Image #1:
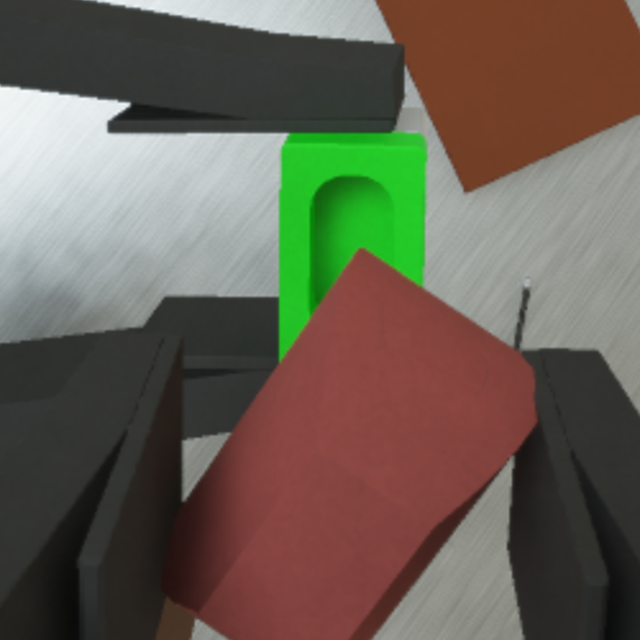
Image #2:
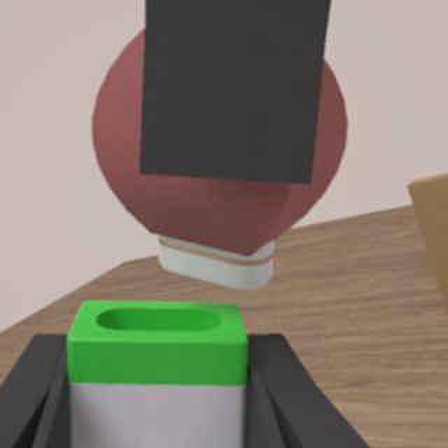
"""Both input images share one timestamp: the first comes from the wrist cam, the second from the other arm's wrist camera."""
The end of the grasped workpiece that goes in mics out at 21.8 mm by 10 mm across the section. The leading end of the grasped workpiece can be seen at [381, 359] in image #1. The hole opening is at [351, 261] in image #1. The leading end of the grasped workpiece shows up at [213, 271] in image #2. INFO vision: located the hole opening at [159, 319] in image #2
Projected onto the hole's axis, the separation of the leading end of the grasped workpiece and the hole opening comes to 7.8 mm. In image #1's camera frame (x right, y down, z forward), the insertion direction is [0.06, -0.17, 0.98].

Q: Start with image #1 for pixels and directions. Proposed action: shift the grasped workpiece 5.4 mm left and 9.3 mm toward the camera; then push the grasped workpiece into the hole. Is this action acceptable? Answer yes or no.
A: No. Tilt the grasped workpiece's tail end 5° right, pivoting on its tip. Turn it 32° counterclockwise, as seen from its tail end. Then make that move, and push it straight in.

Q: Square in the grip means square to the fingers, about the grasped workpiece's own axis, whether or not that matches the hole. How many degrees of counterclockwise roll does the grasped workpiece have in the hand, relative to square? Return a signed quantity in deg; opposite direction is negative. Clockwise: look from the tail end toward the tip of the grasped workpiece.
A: -31
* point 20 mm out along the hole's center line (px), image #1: [340, 319]
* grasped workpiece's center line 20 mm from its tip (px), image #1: [356, 437]
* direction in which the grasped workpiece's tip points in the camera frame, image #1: [0.15, -0.18, 0.97]
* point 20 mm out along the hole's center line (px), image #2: [159, 210]
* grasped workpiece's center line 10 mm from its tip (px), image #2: [215, 219]
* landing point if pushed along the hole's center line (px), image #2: [212, 311]
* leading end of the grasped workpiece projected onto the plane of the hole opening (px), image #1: [383, 335]
